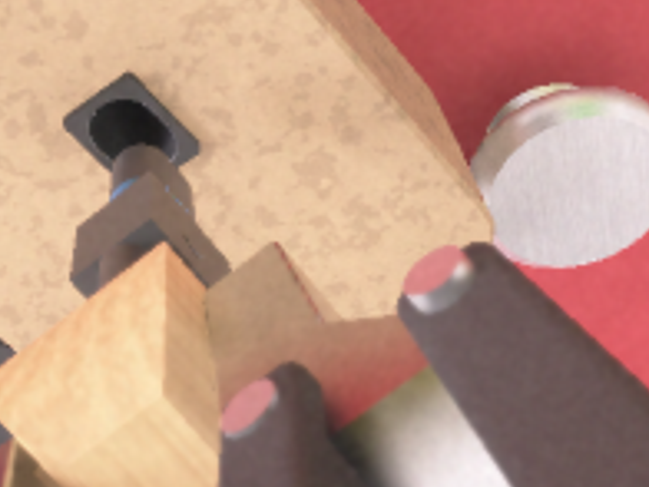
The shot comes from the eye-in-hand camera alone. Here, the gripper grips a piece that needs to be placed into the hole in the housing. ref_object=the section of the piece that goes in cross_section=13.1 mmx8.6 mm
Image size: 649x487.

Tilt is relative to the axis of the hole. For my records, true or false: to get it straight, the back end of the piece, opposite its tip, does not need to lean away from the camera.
False
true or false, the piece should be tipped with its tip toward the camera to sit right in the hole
true
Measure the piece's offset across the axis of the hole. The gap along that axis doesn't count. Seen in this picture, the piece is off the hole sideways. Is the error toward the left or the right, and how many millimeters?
Toward the right, 2.2 mm
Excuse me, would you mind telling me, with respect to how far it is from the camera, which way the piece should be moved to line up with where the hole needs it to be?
Farther from the camera
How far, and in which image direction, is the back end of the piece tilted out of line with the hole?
2° to the left
